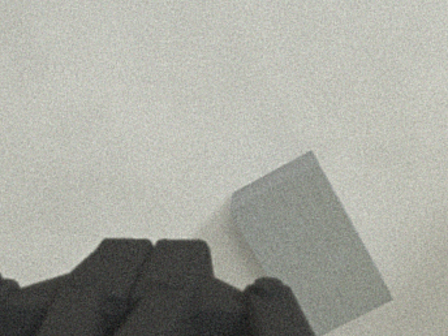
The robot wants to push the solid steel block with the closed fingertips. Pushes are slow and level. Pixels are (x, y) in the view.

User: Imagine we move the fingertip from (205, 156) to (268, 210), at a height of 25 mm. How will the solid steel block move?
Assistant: It slides along with almost no turn.
